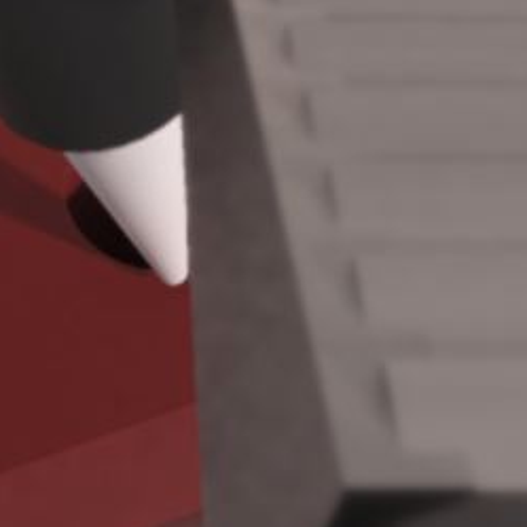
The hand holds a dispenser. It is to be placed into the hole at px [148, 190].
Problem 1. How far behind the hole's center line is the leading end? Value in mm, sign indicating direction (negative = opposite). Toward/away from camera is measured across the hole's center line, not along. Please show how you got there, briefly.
Leading end at [173, 271], hole at [148, 190]
Gap along the axis ≈ 1.6 mm
Pushed straight in, it lands at [170, 280]
Its miss has a component of 77.8 px toward the viewer
Scale that way ≈ 10.31 px/mm
Offset = 77.8 / 10.31 = 7.5 mm
So: -7.5
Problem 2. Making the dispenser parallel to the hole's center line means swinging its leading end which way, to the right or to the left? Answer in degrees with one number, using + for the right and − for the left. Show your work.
Leading end at [173, 271]
30 mm back along its center line: [98, 56]
If it were straight, that would be at [247, 56]
The difference has a component of 142.0 px to the left
At about 15.14 px/mm, that's 142.0 / 15.14 = 9.4 mm
Its back end leans asin(9.4 / 30) = 18° that way, so its leading end points to the right
So: -18
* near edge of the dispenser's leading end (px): [169, 284]
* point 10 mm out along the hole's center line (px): [166, 127]
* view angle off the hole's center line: 32°
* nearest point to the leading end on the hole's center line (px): [151, 181]
